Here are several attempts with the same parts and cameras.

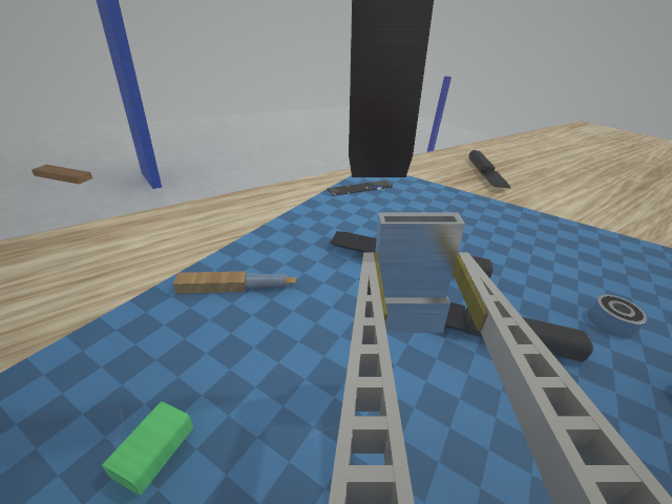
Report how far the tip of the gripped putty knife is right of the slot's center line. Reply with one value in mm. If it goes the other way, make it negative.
-16.3
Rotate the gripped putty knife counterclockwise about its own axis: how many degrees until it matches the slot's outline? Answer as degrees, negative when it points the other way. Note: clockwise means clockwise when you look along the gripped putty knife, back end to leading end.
0
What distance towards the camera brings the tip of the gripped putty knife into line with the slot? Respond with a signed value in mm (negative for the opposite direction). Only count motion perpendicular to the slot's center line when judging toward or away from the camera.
6.8
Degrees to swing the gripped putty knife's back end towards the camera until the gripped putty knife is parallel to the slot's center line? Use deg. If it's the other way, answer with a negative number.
-1
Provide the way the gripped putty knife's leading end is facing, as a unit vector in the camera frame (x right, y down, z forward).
[0.00, 0.82, 0.57]

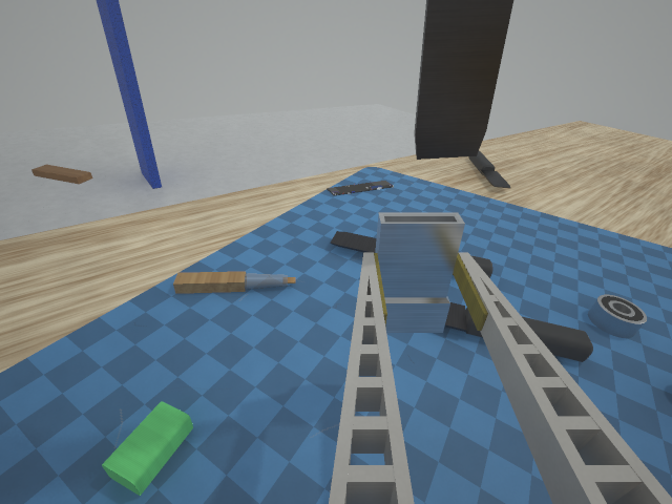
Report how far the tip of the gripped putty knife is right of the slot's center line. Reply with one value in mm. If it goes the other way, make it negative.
4.9
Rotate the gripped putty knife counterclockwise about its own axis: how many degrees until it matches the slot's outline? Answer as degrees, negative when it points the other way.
-3
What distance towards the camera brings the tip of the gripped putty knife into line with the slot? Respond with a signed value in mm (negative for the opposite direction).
3.6
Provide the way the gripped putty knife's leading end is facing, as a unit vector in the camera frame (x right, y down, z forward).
[0.04, 0.83, 0.56]

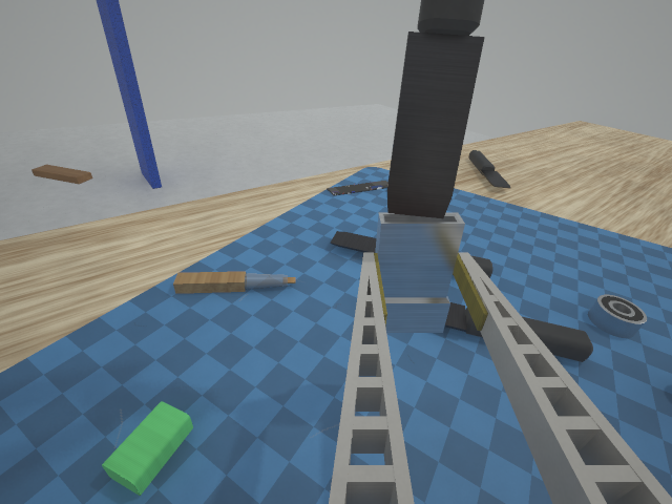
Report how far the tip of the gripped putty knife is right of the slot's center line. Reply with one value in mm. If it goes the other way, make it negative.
-1.9
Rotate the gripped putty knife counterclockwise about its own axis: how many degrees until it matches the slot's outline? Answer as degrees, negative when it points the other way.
6
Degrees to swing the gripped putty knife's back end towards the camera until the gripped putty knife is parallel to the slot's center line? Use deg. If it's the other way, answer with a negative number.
15
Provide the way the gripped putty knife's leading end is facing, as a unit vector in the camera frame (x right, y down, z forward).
[-0.08, 0.94, 0.34]

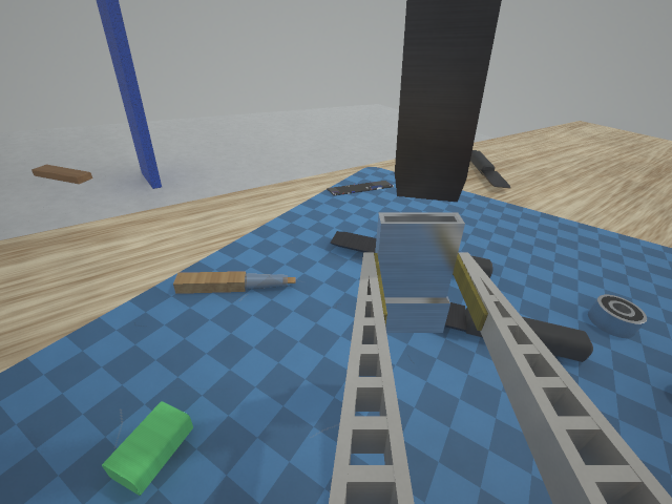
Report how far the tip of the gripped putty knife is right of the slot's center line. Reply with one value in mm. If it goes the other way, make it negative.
1.0
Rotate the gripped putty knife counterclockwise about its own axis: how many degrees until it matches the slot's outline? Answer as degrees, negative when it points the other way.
17
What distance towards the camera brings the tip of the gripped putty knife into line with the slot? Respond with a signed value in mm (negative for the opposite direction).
-3.1
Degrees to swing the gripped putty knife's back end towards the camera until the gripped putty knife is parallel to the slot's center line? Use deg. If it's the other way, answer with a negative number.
1
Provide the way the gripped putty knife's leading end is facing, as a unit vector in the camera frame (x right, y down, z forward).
[0.03, 0.84, 0.55]

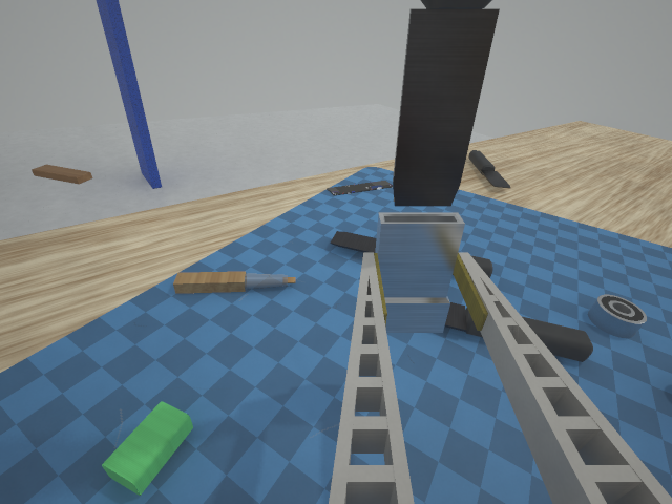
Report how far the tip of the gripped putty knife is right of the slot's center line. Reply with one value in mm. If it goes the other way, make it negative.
0.0
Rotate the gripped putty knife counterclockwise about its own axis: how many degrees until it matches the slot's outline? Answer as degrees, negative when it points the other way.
0
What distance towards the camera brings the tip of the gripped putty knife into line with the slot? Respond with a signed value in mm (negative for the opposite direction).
0.0
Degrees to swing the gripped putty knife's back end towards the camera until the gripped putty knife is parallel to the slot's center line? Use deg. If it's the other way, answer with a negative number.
0
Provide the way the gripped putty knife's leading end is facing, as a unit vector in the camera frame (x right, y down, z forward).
[0.00, 0.83, 0.56]

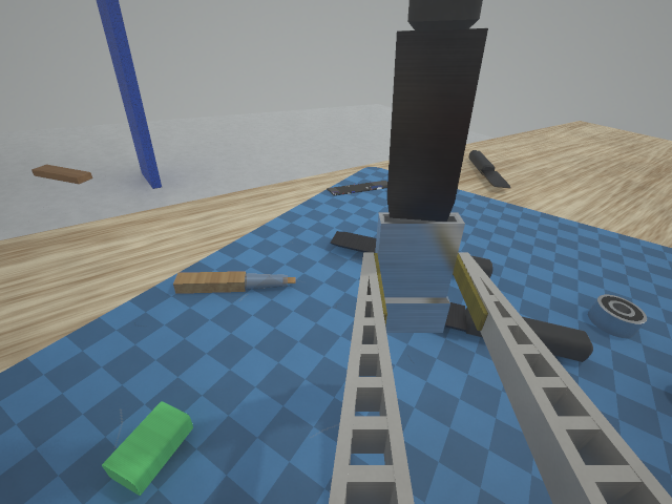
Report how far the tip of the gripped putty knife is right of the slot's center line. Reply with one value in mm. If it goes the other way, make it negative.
-0.9
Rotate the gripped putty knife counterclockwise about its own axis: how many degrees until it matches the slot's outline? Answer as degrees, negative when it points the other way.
12
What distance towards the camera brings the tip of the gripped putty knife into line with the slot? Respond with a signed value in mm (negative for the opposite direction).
-2.2
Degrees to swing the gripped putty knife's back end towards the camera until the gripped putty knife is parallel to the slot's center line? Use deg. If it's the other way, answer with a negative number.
-1
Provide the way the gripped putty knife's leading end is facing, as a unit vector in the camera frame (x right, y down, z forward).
[0.03, 0.81, 0.58]

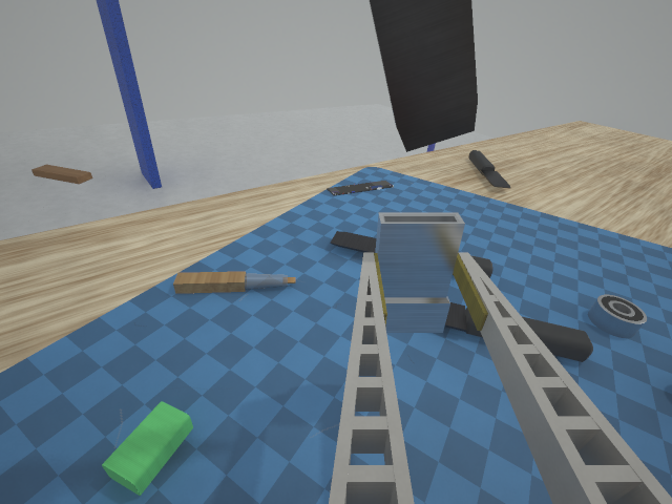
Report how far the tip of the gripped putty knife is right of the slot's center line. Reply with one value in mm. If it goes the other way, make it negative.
1.8
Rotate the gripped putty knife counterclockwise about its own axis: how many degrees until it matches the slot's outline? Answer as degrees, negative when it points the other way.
0
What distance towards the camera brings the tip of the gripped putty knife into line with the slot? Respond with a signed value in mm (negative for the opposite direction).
-6.0
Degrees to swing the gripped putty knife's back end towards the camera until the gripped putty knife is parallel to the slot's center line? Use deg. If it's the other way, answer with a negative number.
-9
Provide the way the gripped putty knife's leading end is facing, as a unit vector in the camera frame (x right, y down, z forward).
[0.31, 0.75, 0.58]

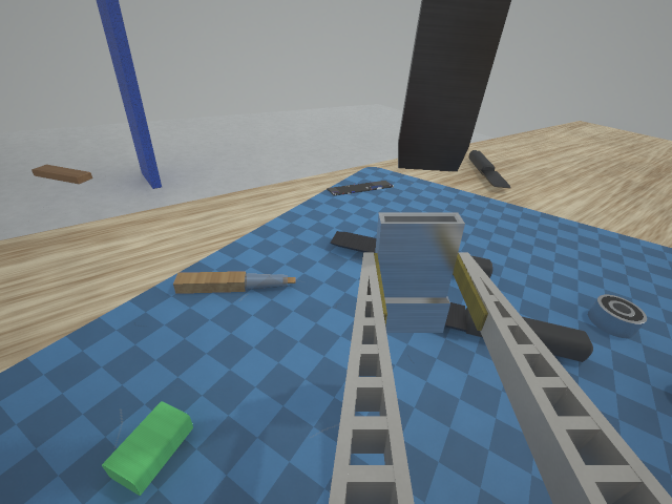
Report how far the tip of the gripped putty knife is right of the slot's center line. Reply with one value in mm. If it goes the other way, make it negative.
-0.3
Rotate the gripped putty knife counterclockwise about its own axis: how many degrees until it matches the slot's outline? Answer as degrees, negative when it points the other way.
0
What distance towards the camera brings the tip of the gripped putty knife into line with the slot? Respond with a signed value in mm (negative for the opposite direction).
0.9
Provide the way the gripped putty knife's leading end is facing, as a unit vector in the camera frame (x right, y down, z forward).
[-0.06, 0.82, 0.57]
